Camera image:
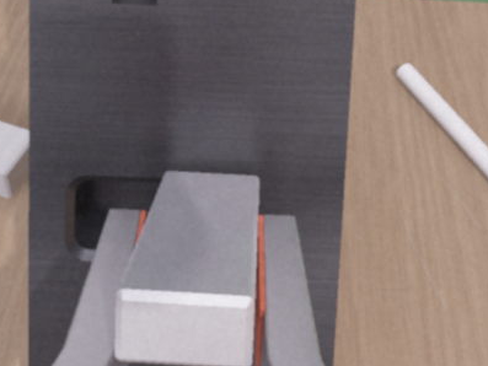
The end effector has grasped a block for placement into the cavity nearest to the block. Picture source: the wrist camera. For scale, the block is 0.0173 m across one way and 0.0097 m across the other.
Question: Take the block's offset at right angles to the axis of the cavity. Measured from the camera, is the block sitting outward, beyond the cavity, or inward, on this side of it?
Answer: Inward
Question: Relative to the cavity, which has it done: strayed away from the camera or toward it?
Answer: toward
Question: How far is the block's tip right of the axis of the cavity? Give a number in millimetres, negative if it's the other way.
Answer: +14
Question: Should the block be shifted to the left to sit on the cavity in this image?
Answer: Yes
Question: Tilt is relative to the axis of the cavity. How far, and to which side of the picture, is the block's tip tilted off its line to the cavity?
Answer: 2° to the right
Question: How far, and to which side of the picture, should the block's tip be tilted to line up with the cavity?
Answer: 2° to the left
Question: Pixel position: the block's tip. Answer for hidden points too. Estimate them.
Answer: (211, 197)
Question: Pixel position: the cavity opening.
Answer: (129, 220)
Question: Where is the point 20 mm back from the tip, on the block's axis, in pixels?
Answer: (201, 244)
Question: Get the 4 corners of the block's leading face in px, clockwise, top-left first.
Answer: (170, 174), (254, 178), (252, 219), (168, 215)
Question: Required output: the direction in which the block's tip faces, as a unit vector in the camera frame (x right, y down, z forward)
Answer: [0.05, -0.14, 0.99]
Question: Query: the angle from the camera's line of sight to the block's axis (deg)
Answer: 22°
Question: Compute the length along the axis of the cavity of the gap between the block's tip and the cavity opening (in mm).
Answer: 3 mm
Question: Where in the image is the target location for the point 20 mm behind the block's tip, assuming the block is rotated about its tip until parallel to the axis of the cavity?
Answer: (206, 244)
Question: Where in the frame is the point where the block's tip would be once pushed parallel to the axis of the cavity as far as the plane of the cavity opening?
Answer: (211, 191)
